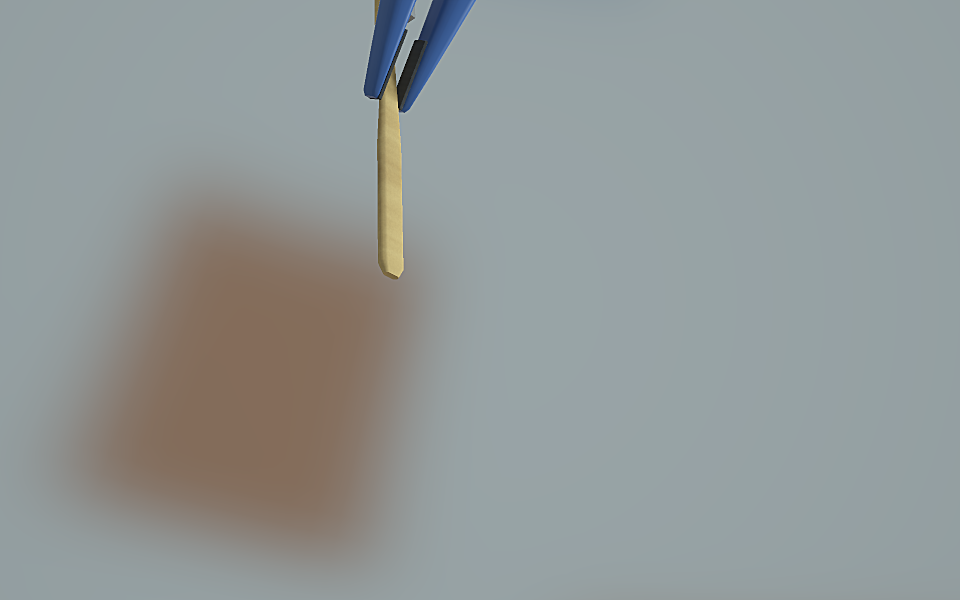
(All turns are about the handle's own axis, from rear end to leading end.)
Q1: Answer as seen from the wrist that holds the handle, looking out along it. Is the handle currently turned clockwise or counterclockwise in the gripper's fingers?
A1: Counterclockwise
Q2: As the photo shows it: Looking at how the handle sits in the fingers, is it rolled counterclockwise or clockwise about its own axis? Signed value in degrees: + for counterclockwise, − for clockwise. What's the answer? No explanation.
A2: -7
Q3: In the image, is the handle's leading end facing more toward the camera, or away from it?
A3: Toward
